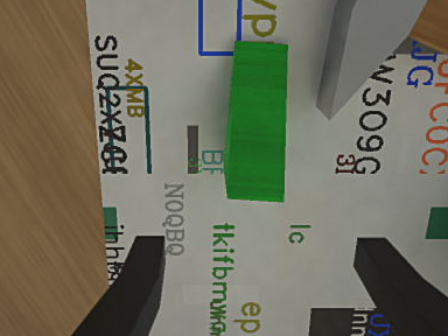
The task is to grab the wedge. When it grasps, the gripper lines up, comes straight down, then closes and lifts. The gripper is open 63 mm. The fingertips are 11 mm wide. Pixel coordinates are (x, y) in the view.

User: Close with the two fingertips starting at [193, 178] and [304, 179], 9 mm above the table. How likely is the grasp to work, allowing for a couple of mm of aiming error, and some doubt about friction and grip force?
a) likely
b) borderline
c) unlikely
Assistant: b
